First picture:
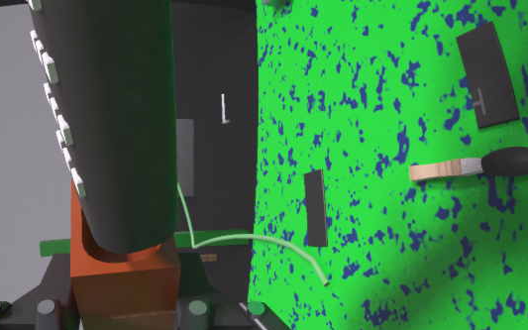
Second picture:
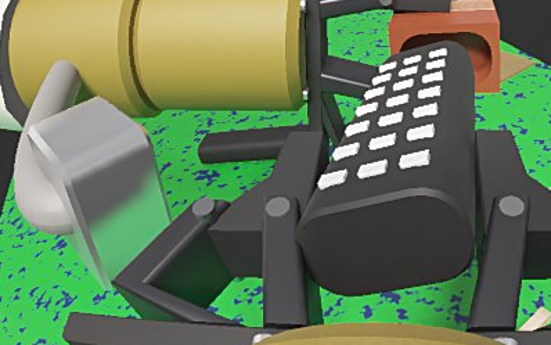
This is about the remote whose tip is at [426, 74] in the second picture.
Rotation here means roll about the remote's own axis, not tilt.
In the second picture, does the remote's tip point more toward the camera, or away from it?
away

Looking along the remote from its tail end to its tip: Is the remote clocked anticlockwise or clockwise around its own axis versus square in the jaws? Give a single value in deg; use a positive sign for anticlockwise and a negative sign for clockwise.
16

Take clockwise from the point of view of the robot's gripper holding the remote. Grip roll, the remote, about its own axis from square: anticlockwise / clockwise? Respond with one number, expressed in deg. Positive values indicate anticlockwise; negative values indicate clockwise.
16

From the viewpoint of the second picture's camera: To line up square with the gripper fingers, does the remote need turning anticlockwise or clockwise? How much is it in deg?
16° clockwise
